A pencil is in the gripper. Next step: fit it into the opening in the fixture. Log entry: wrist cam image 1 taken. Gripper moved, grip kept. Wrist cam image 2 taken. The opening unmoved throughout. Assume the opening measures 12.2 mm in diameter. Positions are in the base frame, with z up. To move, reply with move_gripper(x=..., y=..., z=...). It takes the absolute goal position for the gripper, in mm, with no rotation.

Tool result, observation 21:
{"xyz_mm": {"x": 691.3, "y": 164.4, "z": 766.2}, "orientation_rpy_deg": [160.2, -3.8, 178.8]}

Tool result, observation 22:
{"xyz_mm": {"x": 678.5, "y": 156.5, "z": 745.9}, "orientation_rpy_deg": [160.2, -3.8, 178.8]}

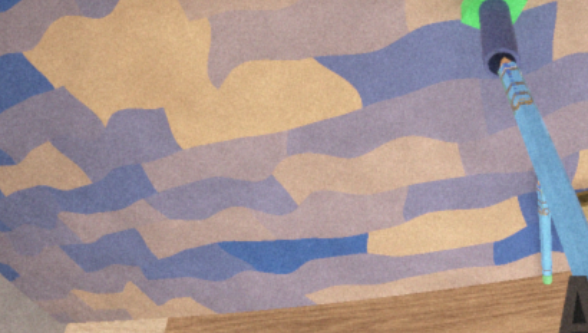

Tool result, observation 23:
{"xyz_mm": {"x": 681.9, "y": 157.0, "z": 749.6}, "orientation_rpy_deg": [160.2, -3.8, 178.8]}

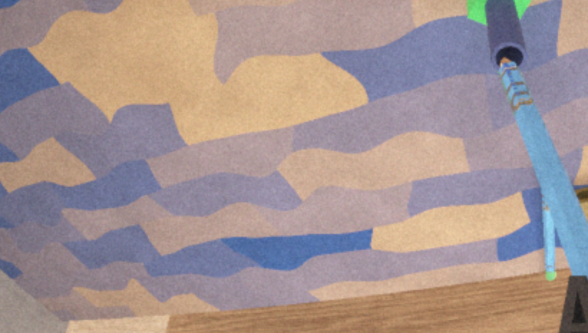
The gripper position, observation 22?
{"x": 678.5, "y": 156.5, "z": 745.9}
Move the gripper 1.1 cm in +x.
move_gripper(x=692.9, y=157.0, z=749.6)
